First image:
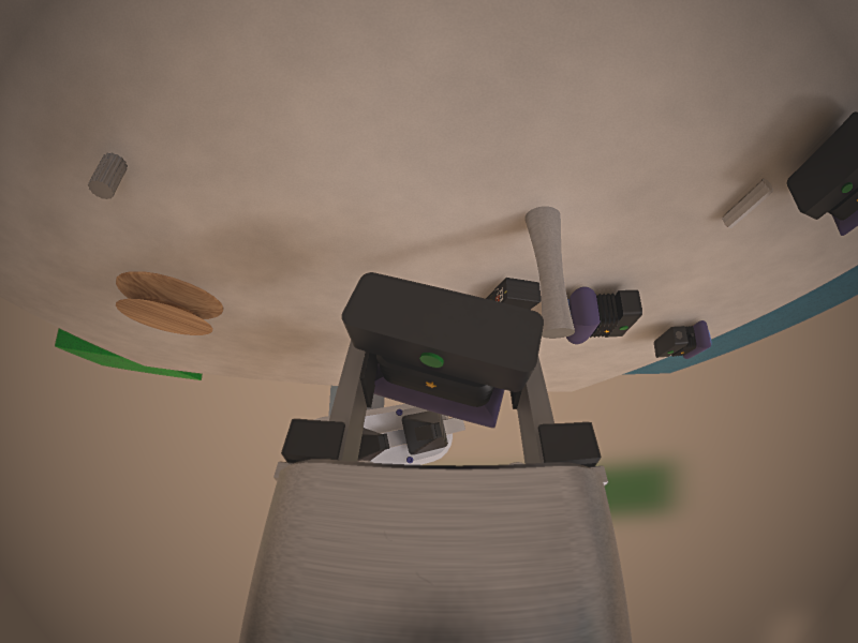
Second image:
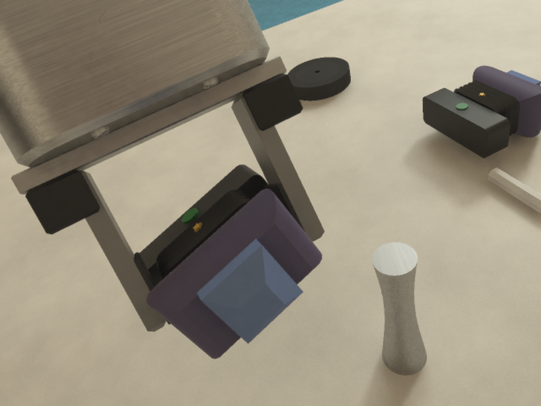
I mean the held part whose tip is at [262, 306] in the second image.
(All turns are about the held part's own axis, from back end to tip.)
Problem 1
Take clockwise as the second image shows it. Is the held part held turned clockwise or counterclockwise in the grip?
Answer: Counterclockwise
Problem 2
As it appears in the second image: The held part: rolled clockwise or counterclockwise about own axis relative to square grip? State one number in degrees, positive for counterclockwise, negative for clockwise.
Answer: 16
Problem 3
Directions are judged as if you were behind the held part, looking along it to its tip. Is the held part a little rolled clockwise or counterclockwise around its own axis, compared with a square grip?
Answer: Clockwise
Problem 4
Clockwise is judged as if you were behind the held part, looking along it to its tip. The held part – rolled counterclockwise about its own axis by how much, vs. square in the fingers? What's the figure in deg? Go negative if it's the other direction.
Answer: -16
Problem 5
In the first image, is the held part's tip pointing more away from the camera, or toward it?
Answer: Away
